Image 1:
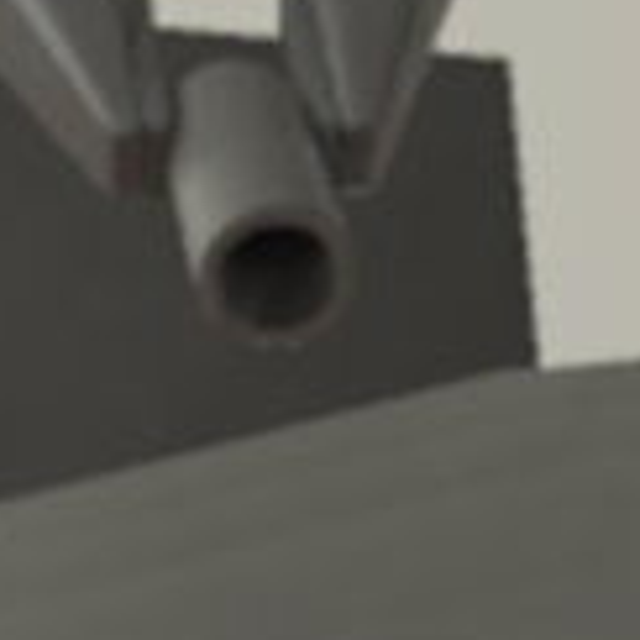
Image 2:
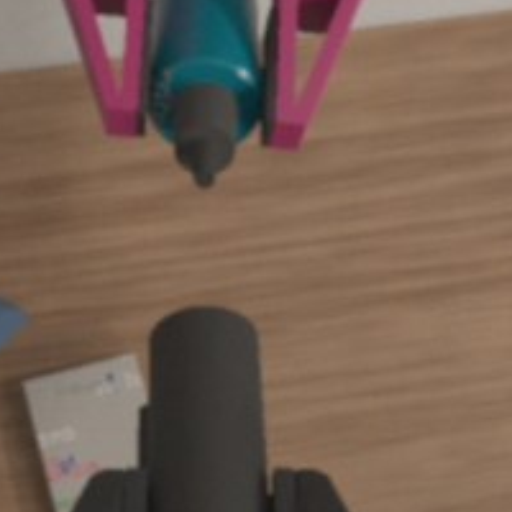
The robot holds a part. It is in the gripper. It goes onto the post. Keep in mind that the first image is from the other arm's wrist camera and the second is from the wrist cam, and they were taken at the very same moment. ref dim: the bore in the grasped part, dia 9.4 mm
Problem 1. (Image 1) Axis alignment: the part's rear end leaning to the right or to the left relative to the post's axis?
left

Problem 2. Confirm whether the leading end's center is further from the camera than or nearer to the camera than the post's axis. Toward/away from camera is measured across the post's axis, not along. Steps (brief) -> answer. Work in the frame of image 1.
Image 1: leading end at (277, 277), post at (320, 444)
Image 2: leading end at (203, 339), post at (204, 180)
Let g be the gap along the axis, d the offset away from image 1's camera, and s the offset to the right in image 1
s ≈ -0.6 mm
In image 1 it looks 12.9 mm out along the axis: 0.6 g - 0.8 d = 12.9
In image 2 it looks 17.6 mm out along the axis: 0.63 g + 0.76 d - 0.16 s = 17.6
Solving: g = 24.8 mm, d = 2.5 mm
=> further

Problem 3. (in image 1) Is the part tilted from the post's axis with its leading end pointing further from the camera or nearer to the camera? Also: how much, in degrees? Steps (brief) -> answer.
Leading end at (277, 277)
20 mm back along its center line: (243, 168)
If it were straight, that would be at (251, 151)
The difference has a component of 14.8 px further from the camera
At about 10.3 px/mm, that's 14.8 / 10.3 = 1.4 mm
Its rear end leans asin(1.4 / 20) = 4° that way, so its leading end points nearer to the camera
=> 4° nearer
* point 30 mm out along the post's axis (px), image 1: (271, 213)
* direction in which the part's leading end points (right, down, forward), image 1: [0.09, 0.39, -0.92]
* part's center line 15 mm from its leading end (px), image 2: (207, 451)
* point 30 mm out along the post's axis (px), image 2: (203, 357)
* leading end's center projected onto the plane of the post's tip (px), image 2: (204, 196)
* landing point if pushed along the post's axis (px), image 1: (318, 476)
